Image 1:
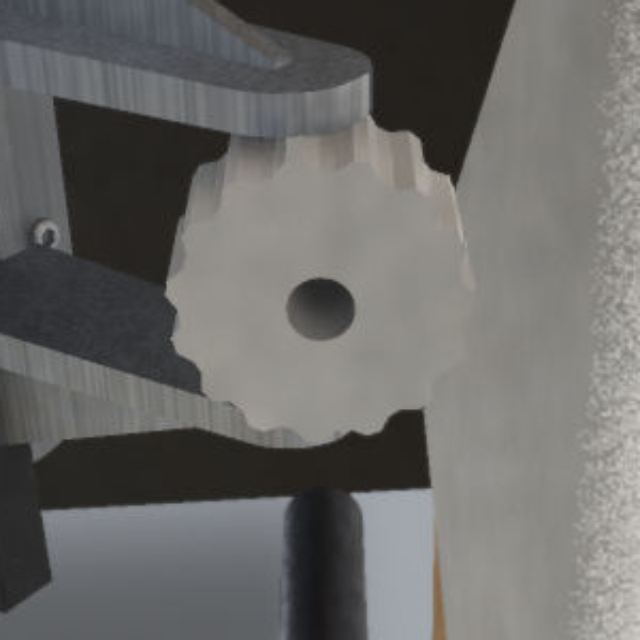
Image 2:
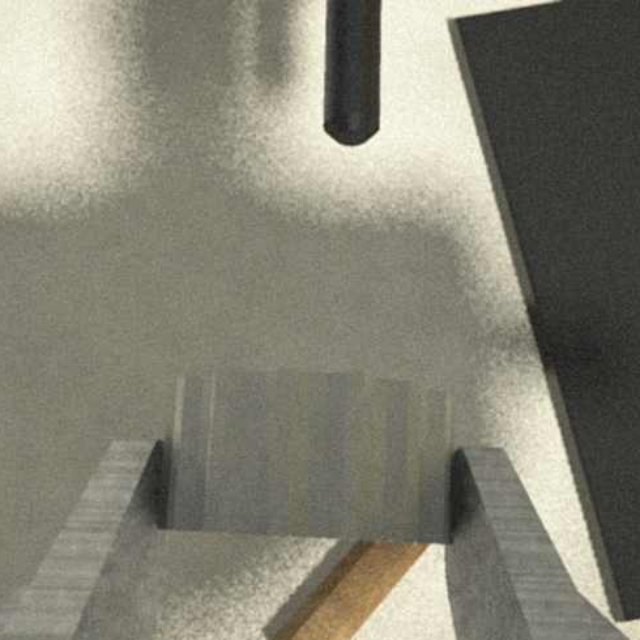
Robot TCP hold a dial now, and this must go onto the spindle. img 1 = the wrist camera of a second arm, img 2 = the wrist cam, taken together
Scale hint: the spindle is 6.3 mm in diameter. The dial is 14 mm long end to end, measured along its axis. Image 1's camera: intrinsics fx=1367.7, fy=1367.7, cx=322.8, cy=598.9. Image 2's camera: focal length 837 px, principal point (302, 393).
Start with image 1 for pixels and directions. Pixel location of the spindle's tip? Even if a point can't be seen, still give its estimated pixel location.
(323, 510)
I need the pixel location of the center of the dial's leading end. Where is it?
(320, 309)
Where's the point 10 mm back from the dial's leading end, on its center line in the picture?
(320, 264)
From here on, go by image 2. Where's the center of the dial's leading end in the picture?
(311, 397)
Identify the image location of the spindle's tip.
(351, 139)
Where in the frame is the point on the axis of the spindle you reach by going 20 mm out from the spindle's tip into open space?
(348, 316)
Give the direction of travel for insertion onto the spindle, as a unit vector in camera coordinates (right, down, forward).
[0.03, -0.99, 0.17]
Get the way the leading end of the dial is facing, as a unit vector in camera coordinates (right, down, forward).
[0.05, -0.98, 0.17]
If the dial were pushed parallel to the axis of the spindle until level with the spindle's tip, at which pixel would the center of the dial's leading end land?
(318, 137)
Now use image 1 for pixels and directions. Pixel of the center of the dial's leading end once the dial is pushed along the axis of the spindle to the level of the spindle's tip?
(320, 471)
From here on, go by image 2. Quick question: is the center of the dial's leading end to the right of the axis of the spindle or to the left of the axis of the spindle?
left
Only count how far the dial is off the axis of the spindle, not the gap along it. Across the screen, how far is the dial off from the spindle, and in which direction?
4 mm to the left
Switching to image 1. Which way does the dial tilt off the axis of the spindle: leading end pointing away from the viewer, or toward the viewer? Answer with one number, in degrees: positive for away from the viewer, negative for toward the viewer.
1
